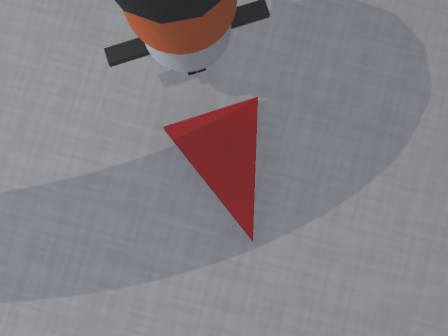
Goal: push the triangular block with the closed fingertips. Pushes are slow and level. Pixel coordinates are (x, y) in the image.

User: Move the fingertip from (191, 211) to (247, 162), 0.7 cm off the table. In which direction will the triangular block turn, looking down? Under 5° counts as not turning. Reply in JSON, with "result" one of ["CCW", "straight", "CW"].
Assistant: {"result": "CCW"}
